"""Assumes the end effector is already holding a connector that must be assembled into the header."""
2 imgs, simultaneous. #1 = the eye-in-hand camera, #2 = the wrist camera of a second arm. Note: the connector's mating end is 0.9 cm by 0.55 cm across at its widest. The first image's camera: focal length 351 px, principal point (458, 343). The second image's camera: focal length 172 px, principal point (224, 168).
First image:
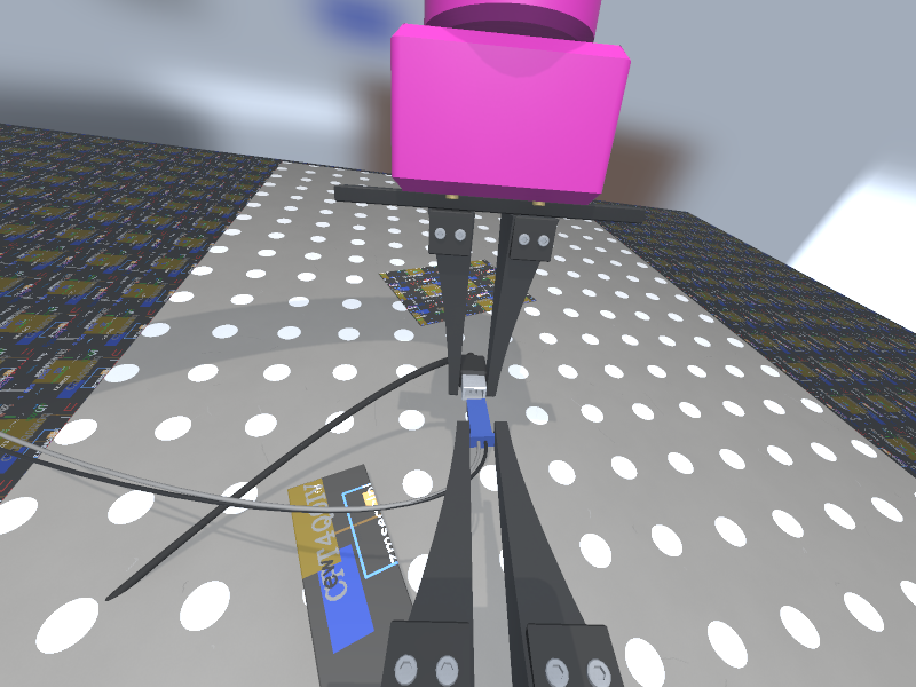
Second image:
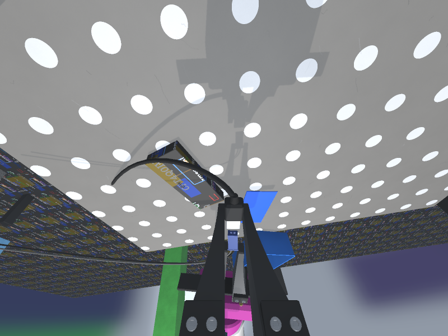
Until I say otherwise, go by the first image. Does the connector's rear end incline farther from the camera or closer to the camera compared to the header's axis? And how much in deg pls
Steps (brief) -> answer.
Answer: Leading end at (475, 403)
20 mm back along its center line: (480, 433)
If it were straight, that would be at (478, 433)
The difference has a component of 0.2 px farther from the camera
At about 1.72 px/mm, that's 0.2 / 1.72 = 0.1 mm
Its rear end leans asin(0.1 / 20) = 0° that way
Answer: 0°
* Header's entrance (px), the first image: (474, 394)
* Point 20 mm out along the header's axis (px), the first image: (476, 422)
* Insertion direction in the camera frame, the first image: [-0.02, -0.50, 0.87]
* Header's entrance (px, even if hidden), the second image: (232, 224)
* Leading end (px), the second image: (232, 232)
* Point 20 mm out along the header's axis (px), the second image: (232, 237)
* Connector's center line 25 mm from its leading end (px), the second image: (233, 247)
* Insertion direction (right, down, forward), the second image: [0.00, -0.81, -0.59]
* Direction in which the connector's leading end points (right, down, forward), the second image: [-0.04, -0.81, -0.59]
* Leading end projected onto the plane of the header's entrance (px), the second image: (233, 226)
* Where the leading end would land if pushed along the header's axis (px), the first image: (474, 391)
